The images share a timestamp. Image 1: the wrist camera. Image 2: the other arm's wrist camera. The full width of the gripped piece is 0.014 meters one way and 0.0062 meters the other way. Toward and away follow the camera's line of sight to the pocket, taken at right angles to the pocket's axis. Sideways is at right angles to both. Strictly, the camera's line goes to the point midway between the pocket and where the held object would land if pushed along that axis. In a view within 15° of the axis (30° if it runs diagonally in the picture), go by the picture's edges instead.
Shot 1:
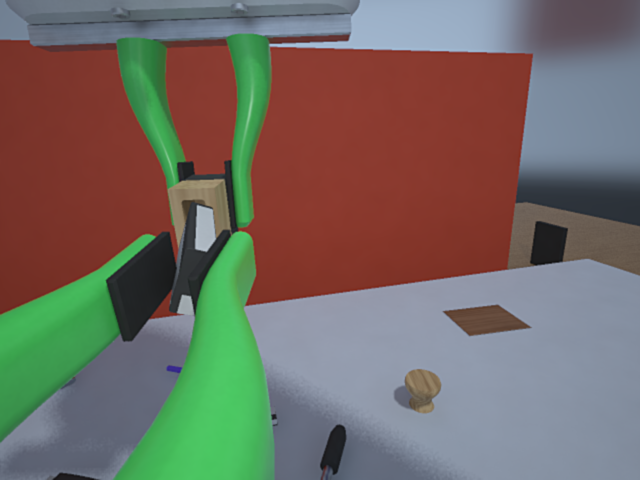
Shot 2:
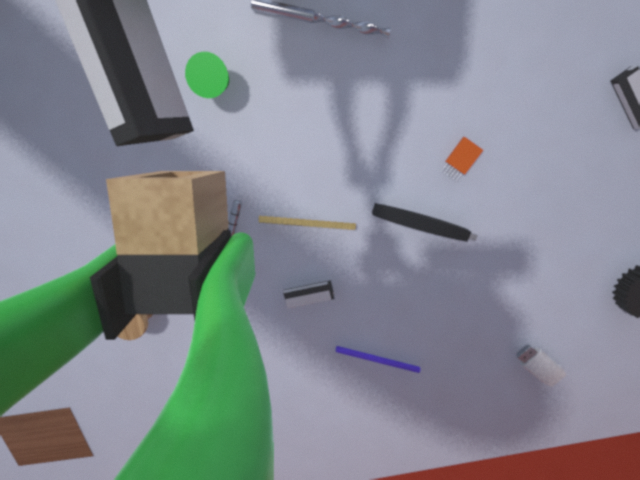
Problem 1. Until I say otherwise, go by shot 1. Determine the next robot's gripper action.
Tilt the gripped piece's back end 16 deg left, pivoting on its tip. Turn it 23 deg counterclockwise, as seen from its back end. Move the gripped piece 0.20 cm left and 0.10 cm down in the image. Then slide it straight in.
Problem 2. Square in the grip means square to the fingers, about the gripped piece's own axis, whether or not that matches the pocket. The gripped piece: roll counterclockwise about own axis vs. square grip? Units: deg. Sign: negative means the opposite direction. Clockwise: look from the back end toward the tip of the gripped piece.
-23
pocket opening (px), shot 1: (196, 223)
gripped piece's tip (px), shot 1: (196, 227)
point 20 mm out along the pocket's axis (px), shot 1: (172, 247)
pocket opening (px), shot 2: (174, 174)
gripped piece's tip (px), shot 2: (158, 138)
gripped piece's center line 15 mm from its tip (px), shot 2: (124, 52)
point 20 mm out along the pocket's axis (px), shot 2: (163, 60)
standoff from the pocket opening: 0.66 cm
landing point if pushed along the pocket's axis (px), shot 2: (161, 174)
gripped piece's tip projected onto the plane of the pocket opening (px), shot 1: (202, 220)
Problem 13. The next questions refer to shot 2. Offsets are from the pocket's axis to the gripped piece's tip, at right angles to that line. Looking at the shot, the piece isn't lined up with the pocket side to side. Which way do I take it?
Right
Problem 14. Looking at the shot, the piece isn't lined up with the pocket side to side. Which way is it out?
Left
